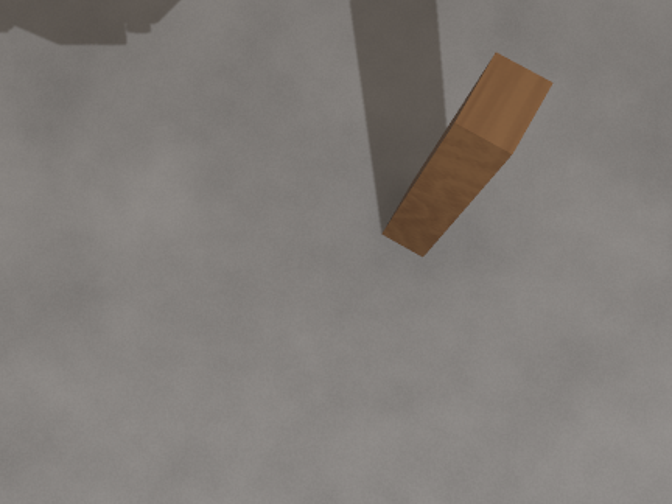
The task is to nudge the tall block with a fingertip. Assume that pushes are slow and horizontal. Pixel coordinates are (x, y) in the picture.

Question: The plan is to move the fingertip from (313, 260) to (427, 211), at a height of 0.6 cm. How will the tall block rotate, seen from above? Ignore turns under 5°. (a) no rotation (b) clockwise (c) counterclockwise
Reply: a
